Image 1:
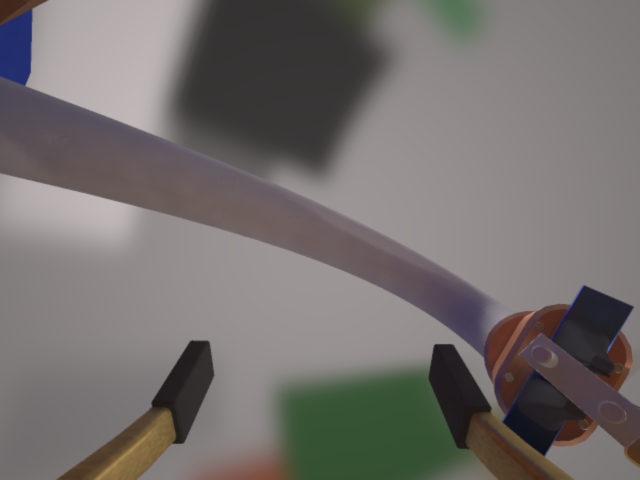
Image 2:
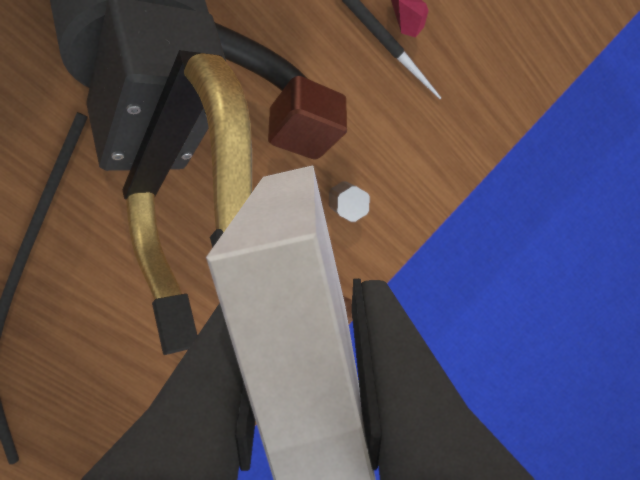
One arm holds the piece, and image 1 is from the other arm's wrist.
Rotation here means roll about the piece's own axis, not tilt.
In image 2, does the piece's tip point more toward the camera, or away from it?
away
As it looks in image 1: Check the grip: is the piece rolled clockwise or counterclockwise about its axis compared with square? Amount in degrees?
clockwise, 13 degrees
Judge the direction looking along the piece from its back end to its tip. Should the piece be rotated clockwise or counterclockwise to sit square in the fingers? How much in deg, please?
clockwise, 13 degrees
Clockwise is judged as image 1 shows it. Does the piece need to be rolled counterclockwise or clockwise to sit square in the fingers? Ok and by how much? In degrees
counterclockwise, 13 degrees
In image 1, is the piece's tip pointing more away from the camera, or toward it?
toward
